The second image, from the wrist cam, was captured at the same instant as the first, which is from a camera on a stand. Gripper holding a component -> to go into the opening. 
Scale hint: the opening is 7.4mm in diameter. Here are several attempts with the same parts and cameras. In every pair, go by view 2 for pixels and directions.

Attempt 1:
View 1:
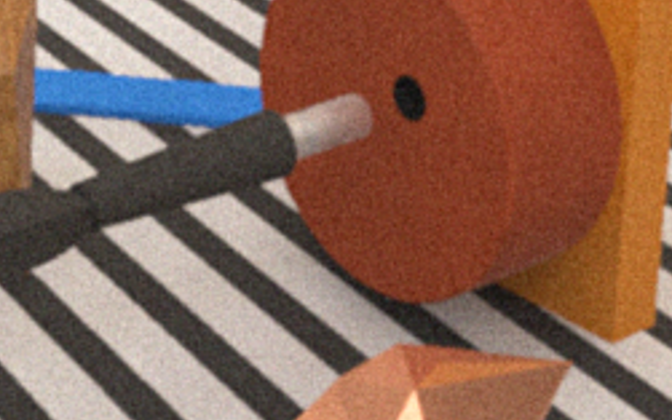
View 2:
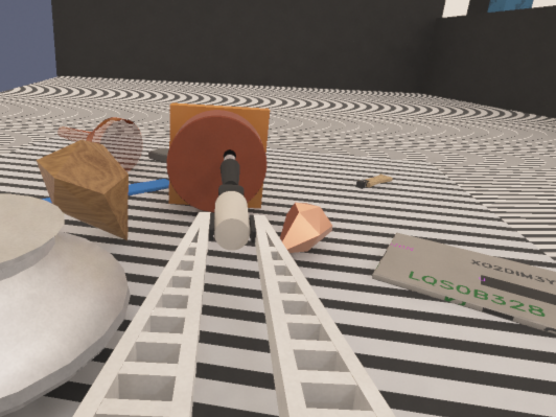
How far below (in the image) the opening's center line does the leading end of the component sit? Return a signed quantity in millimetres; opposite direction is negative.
0
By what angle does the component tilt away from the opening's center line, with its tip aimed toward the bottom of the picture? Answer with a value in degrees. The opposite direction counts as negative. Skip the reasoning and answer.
0.0
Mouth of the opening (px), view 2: [229, 155]
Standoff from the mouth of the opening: 10 mm

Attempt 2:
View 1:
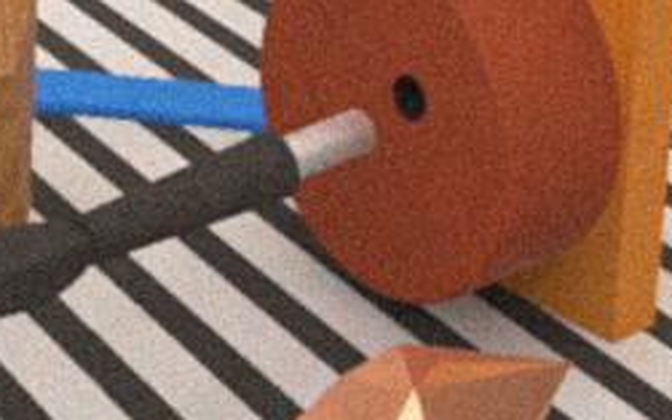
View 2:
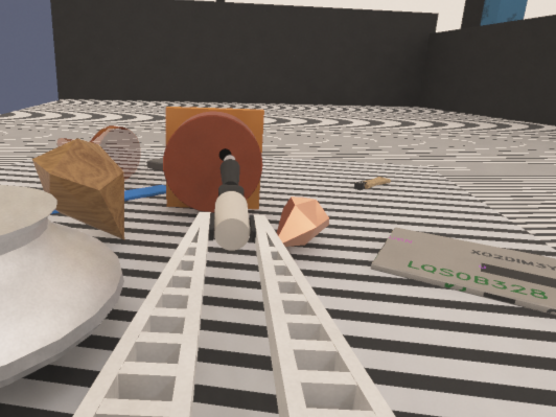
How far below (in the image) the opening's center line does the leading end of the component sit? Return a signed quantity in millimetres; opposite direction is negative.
1
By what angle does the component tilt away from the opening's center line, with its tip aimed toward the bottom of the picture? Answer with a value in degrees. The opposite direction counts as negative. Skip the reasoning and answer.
-2.8
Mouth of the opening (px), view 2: [225, 154]
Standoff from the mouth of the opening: 12 mm

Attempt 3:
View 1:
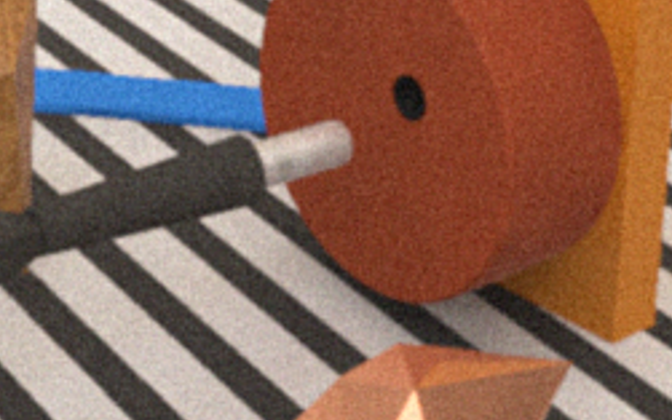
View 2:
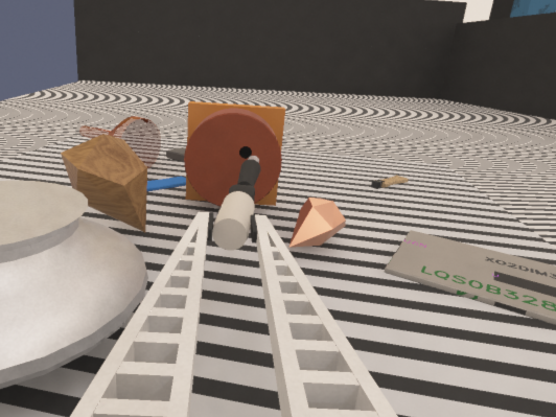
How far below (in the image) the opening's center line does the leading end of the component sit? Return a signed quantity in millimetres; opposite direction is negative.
1
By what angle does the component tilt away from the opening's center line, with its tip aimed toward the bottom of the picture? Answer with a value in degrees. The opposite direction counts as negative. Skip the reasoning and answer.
-0.7
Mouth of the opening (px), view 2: [245, 152]
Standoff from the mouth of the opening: 17 mm

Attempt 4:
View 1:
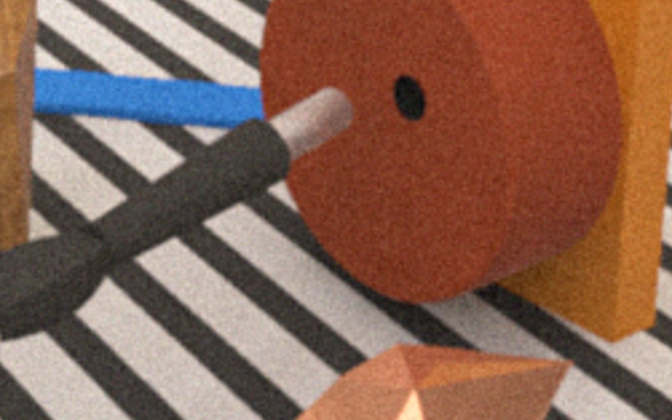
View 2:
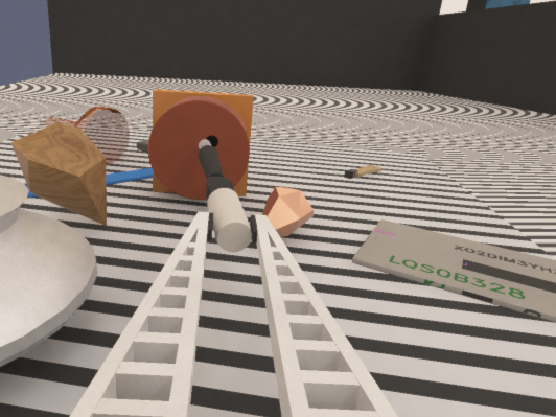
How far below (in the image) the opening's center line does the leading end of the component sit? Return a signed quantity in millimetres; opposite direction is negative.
0
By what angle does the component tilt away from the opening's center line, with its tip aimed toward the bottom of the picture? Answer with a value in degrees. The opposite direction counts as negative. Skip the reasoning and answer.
-5.8
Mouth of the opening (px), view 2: [211, 141]
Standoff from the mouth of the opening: 11 mm

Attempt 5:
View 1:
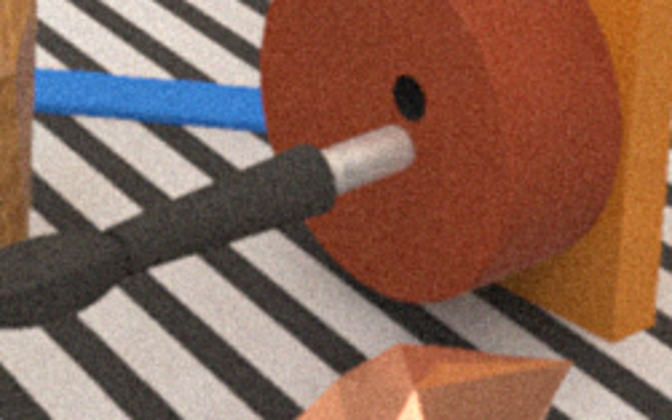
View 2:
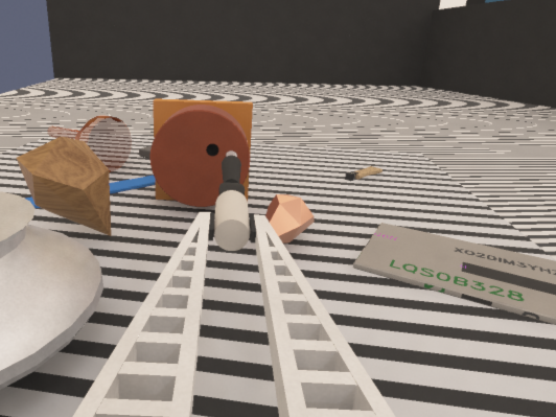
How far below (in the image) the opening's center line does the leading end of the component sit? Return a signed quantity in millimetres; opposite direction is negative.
1
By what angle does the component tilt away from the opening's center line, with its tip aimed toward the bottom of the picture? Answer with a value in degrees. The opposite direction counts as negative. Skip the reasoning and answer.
-1.2
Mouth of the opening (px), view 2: [212, 149]
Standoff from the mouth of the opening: 12 mm
